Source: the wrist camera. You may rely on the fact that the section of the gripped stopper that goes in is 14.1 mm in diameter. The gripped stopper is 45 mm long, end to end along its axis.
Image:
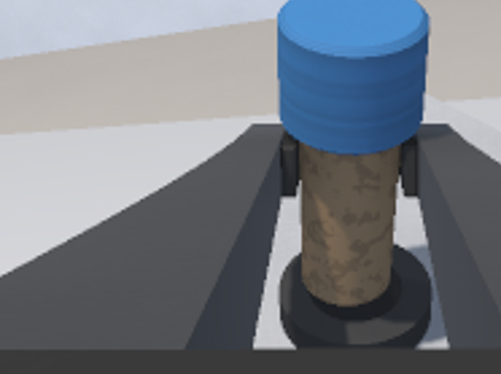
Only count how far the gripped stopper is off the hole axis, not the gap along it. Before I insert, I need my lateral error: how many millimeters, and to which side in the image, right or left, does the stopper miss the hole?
1 mm, left
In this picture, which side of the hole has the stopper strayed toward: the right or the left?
It has strayed toward the left.
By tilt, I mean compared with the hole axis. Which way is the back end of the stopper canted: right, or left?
It's canted right.
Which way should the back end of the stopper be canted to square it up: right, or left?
It should be canted left.
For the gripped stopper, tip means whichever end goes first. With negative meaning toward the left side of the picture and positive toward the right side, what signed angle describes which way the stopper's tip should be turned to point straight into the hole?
+2°
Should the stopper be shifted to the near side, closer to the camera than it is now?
No
